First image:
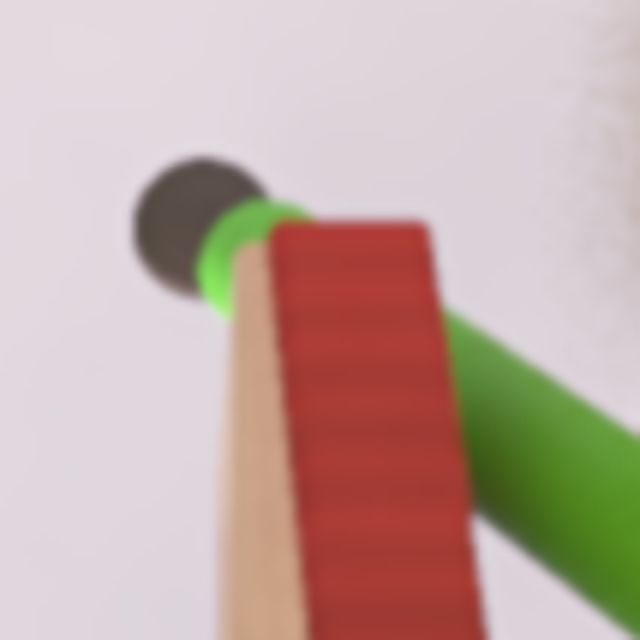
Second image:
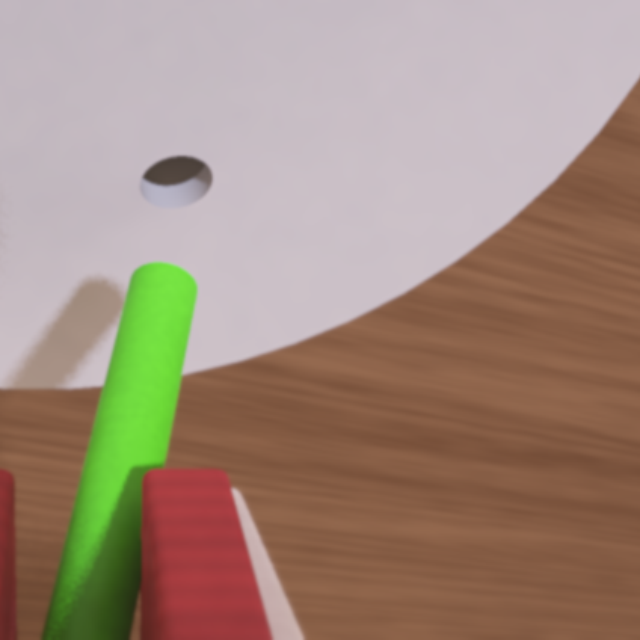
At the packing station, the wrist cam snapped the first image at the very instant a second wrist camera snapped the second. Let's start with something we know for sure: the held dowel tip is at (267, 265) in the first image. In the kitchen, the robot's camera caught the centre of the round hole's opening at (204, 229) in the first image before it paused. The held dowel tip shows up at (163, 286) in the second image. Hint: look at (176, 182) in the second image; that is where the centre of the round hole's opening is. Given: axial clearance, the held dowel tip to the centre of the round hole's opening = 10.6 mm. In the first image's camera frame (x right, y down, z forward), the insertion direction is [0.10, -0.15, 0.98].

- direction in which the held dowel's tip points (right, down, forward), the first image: [-0.21, -0.17, 0.96]
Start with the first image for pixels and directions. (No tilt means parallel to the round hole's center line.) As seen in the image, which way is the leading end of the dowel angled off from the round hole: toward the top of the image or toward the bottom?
top
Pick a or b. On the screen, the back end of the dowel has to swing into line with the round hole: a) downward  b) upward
b
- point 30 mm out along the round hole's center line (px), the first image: (194, 389)
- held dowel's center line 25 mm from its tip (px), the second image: (100, 570)
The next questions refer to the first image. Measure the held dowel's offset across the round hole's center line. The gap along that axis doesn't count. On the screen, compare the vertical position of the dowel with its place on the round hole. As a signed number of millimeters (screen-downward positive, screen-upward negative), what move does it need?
+1 mm
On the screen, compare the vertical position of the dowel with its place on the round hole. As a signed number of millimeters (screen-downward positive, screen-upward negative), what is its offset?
-1 mm
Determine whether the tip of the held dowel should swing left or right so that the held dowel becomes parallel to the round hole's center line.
right
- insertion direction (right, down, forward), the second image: [-0.10, -0.75, 0.66]
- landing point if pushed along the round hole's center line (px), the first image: (266, 215)
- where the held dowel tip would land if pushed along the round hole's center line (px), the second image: (145, 189)
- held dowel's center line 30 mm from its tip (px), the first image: (541, 466)
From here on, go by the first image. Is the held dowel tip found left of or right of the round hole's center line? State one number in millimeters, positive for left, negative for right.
-3
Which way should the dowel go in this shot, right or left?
It should go left.
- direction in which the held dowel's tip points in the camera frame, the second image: [0.21, -0.72, 0.67]
